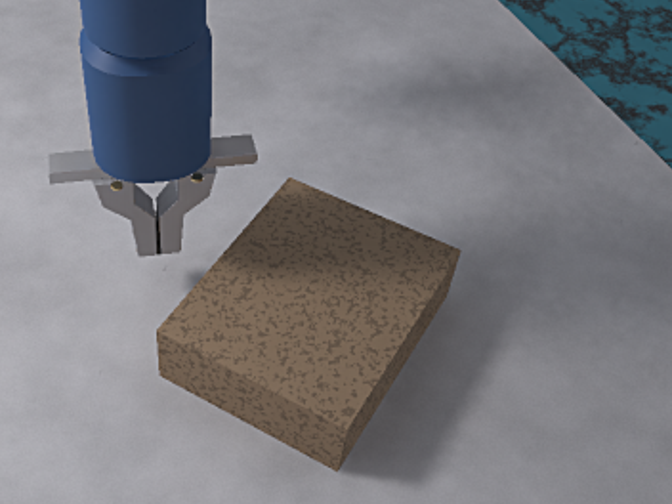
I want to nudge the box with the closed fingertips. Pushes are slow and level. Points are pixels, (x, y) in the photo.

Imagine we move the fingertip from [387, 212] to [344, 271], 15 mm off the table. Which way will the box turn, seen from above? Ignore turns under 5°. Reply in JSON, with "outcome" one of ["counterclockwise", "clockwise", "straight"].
{"outcome": "straight"}
